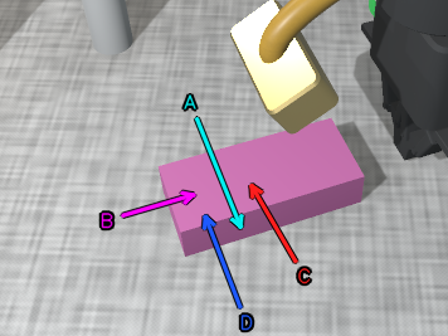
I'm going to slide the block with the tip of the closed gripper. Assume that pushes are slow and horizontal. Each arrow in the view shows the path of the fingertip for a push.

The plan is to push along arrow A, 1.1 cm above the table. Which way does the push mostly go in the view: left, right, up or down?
down

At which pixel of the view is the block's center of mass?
[261, 184]

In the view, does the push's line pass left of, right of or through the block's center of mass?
Left of it

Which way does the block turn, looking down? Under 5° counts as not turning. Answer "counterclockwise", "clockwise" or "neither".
counterclockwise
